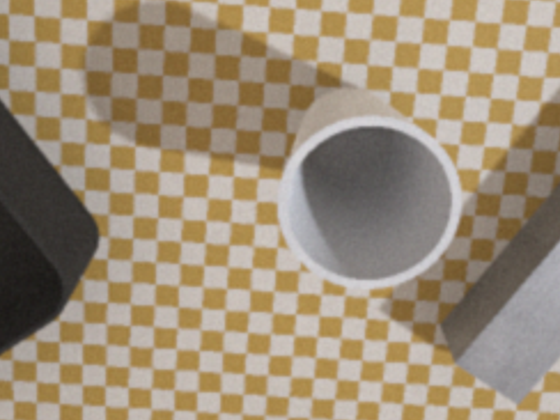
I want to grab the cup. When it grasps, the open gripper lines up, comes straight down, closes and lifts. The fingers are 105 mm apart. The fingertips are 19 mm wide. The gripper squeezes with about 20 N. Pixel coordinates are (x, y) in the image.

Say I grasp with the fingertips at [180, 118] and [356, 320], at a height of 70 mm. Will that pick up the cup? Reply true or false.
false
